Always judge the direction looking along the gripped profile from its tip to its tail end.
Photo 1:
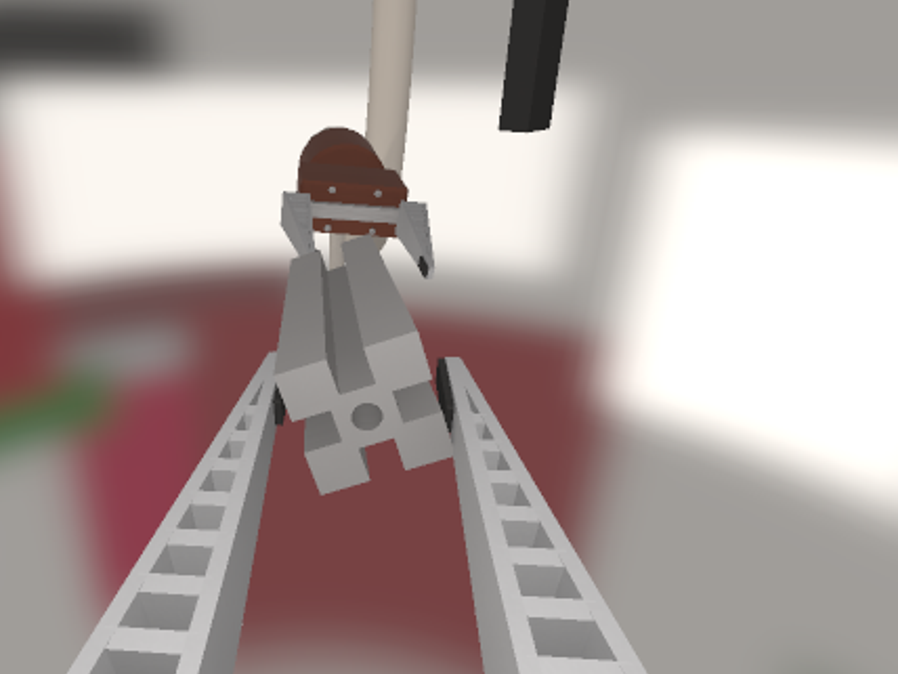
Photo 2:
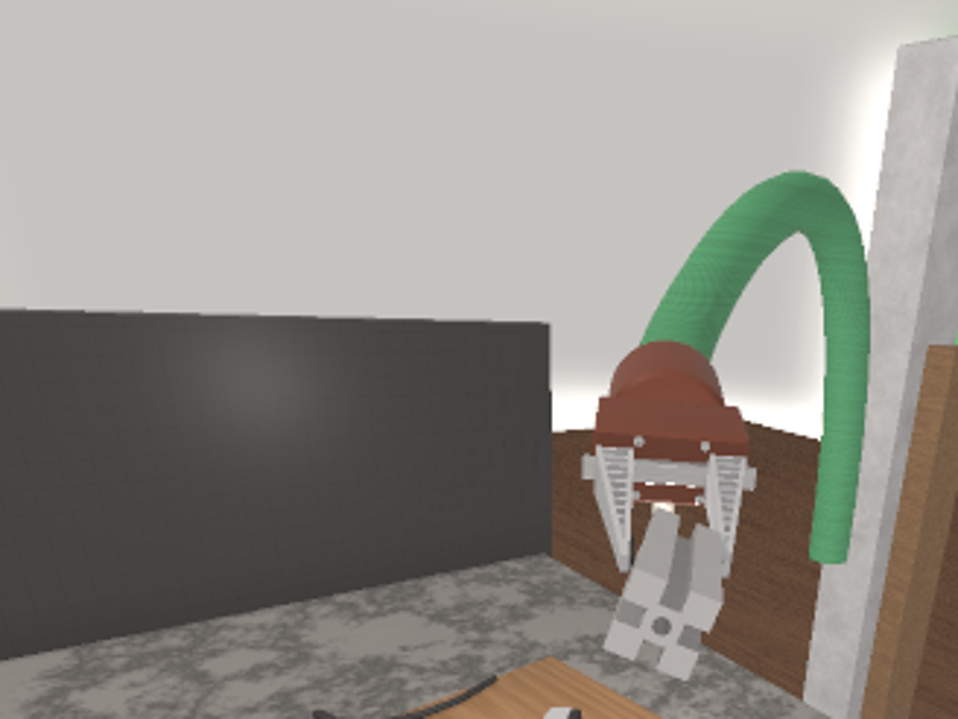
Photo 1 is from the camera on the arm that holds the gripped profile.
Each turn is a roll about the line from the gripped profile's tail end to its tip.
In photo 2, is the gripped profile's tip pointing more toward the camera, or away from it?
toward
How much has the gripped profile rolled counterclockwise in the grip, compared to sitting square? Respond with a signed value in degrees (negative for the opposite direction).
-18
